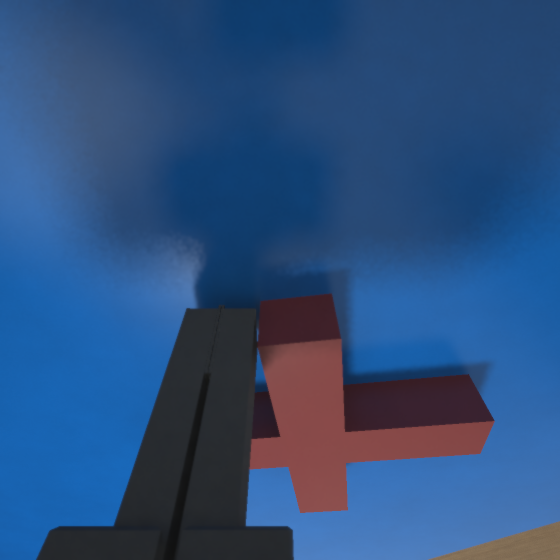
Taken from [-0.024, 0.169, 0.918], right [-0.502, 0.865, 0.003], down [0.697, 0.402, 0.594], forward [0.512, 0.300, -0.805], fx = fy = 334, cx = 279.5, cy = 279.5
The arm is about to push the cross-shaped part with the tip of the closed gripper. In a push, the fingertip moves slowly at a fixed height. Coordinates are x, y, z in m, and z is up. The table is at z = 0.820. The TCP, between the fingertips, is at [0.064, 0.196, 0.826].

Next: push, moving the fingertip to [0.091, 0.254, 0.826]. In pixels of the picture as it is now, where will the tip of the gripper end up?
[312, 405]

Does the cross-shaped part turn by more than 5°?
Yes.
